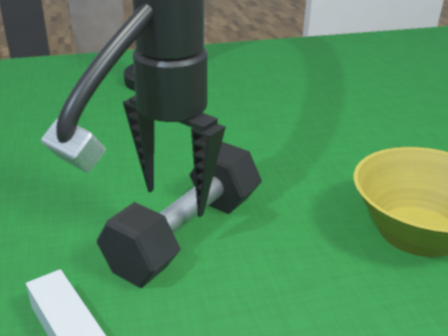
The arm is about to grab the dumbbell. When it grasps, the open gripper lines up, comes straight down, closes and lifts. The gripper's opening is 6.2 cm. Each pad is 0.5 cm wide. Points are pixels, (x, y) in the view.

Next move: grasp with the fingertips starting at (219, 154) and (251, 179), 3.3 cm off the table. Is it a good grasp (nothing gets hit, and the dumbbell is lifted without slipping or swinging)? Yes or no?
No
